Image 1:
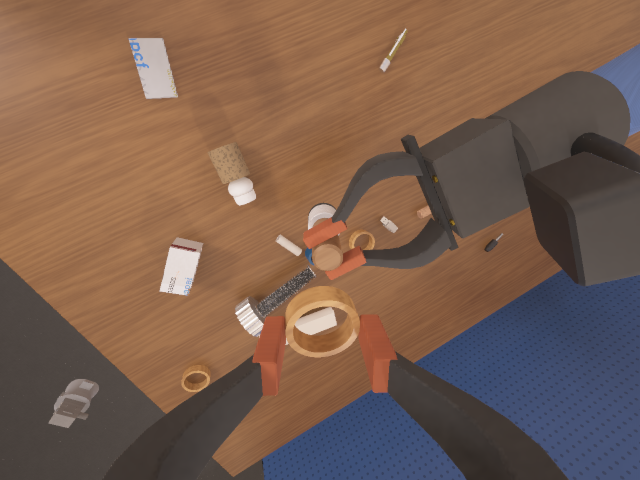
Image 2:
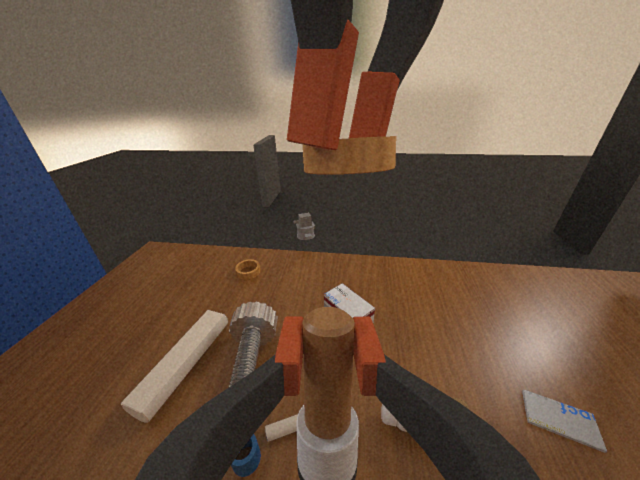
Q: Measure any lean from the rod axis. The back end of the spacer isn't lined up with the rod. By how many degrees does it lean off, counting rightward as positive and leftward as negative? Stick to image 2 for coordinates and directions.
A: -3°
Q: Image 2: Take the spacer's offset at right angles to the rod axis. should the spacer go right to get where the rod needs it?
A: no
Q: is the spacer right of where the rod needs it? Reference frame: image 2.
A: yes
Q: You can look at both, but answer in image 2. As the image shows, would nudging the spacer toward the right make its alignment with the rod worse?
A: Yes
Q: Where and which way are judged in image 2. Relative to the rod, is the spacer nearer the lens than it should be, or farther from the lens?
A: Farther
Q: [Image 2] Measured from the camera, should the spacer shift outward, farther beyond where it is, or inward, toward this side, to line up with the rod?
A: Inward
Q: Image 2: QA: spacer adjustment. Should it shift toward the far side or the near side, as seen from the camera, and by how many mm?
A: Near side, 4.5 mm
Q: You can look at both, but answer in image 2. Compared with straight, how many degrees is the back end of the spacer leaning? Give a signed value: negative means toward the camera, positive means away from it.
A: -5°
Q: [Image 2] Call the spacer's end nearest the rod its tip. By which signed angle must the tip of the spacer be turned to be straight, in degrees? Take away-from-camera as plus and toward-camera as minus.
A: -5°
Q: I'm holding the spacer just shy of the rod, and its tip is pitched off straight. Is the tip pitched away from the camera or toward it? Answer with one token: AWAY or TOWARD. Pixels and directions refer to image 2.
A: AWAY
